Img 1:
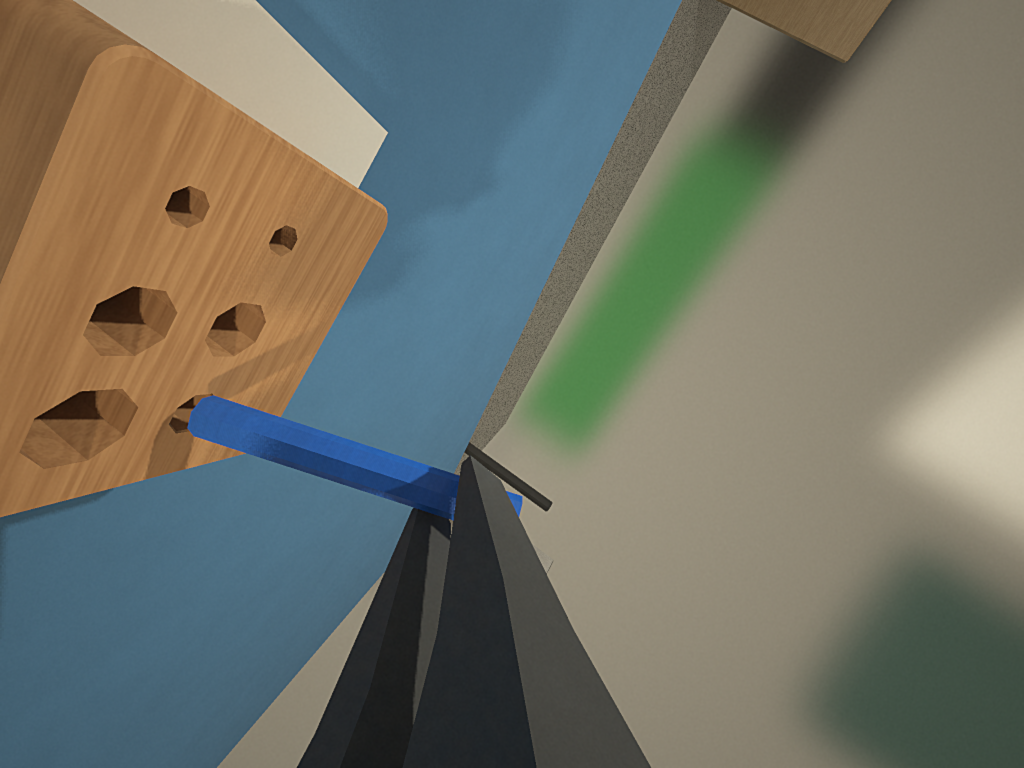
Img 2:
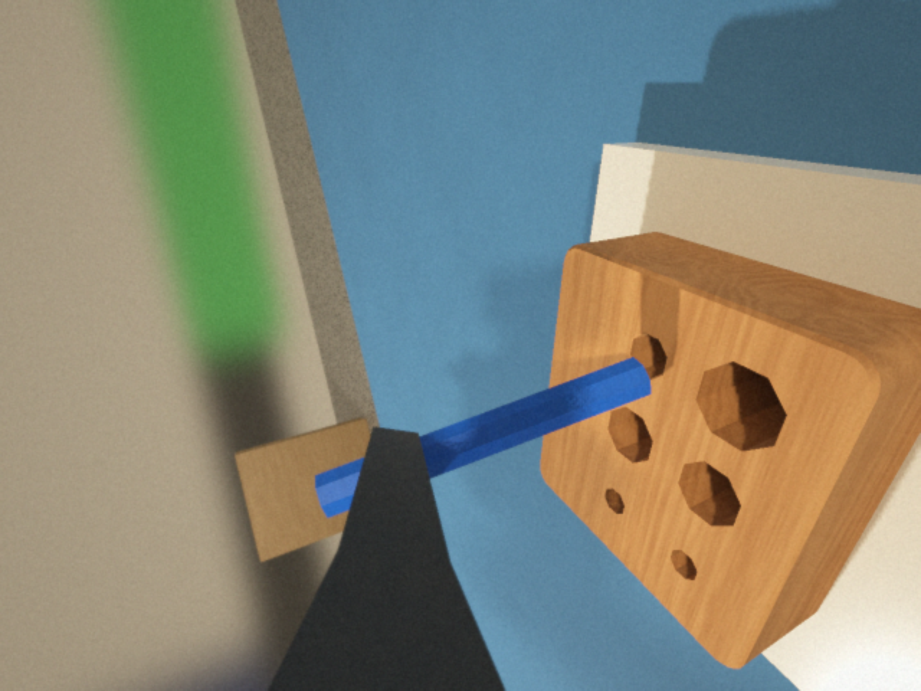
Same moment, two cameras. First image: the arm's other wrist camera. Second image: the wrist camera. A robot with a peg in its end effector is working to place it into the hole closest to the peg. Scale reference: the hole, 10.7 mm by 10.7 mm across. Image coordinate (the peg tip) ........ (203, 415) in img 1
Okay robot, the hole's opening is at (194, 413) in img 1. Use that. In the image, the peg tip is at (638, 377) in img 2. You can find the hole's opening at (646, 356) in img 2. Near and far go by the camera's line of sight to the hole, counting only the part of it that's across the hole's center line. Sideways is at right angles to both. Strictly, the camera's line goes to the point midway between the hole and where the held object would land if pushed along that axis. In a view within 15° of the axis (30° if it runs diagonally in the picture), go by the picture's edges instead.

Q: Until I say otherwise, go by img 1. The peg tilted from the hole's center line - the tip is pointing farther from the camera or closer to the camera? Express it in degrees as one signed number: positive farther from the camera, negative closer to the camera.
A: -1
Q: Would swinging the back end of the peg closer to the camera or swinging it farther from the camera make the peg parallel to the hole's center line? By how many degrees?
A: closer, 1°
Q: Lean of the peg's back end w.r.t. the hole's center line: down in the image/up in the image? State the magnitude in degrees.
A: up, 19°
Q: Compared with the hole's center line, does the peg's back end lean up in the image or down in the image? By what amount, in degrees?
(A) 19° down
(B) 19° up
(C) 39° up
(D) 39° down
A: B
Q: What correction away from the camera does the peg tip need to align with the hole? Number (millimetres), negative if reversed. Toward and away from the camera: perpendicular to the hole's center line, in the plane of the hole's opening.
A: 4
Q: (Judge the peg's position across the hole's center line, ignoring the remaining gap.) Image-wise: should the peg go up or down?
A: Down
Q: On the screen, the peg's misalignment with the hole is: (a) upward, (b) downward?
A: (a) upward
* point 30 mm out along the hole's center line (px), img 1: (283, 484)
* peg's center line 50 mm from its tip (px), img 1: (401, 479)
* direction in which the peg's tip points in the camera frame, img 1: [-0.95, -0.31, -0.02]
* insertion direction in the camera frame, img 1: [-0.82, -0.56, 0.15]
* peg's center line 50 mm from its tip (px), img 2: (445, 449)
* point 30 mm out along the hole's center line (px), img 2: (549, 385)
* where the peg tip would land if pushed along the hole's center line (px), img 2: (653, 372)
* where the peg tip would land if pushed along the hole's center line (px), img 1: (189, 404)
